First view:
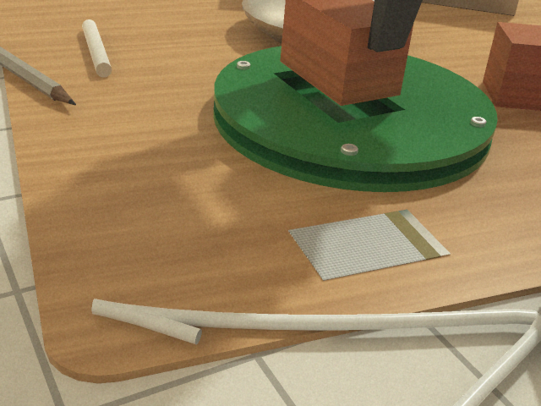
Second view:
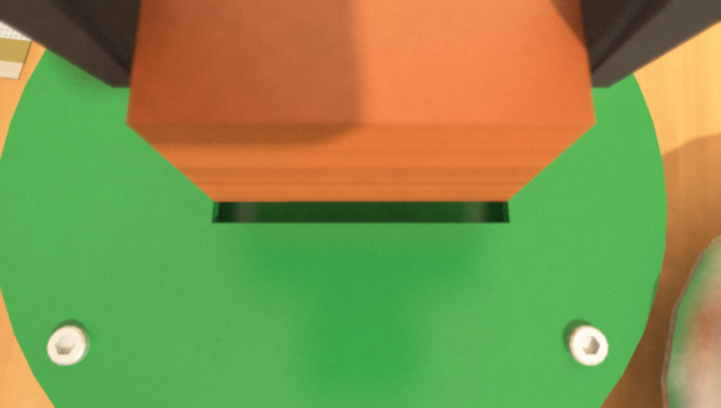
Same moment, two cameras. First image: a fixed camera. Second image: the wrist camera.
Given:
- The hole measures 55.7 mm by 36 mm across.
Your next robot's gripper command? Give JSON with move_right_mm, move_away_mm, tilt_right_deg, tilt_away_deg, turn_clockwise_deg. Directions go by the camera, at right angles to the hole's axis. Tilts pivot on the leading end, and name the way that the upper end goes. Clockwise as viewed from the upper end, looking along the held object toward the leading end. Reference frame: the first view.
{"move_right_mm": 0.2, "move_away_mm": 0.2, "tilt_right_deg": 0, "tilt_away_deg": 0, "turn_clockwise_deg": 0}
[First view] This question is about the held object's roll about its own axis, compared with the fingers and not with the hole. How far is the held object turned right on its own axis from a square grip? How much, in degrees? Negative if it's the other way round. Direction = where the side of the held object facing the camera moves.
0
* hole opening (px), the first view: (336, 90)
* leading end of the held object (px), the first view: (338, 77)
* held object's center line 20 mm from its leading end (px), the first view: (343, 35)
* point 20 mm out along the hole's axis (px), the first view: (342, 49)
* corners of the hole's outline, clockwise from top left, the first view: (273, 73), (335, 63), (405, 109), (338, 122)
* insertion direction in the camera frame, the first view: [-0.07, 0.84, 0.54]
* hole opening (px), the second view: (360, 133)
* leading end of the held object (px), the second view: (360, 118)
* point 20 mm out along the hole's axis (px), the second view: (360, 83)
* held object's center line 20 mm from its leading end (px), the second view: (360, 59)
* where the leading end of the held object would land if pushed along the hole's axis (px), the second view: (360, 132)
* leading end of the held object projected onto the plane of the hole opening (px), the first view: (336, 90)
